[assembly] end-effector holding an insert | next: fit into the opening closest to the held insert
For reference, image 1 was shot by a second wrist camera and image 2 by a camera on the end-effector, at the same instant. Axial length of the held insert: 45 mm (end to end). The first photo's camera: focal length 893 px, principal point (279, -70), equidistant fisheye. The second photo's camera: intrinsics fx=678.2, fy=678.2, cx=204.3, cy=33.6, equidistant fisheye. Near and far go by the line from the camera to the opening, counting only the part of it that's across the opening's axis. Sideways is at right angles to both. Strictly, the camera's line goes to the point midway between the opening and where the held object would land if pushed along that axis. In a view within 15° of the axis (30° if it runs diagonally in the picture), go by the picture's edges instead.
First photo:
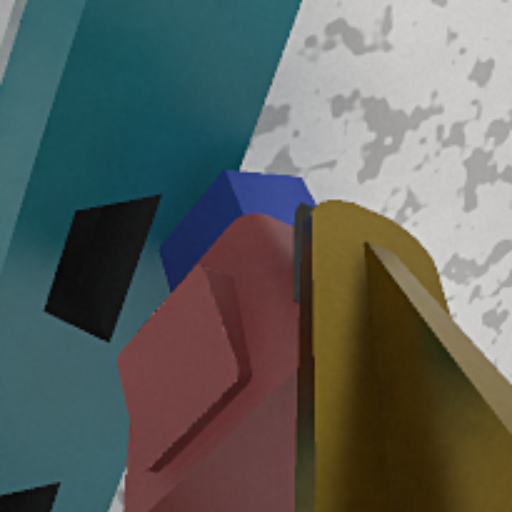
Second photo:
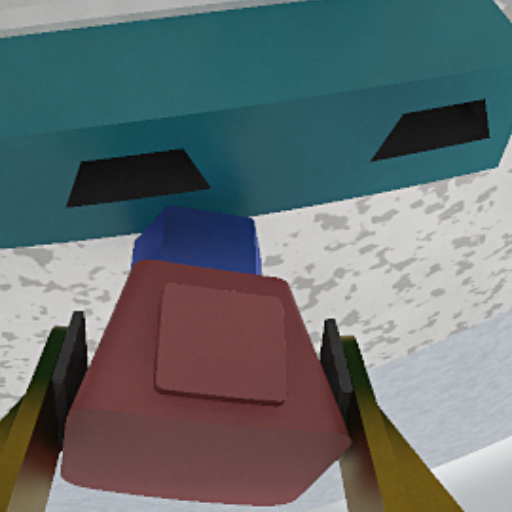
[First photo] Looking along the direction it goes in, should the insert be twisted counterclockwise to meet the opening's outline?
Yes.
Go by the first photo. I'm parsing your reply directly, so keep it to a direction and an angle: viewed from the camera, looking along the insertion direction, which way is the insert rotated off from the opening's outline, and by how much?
clockwise 13°
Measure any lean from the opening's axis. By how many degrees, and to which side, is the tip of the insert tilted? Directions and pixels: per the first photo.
13° to the right
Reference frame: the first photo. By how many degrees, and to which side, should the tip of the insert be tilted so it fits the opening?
13° to the left
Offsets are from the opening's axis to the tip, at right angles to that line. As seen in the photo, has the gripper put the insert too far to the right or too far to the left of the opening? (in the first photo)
It has put it too far to the right.
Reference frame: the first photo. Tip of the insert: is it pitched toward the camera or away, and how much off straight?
Toward, 3°
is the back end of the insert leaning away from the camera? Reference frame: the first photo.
yes
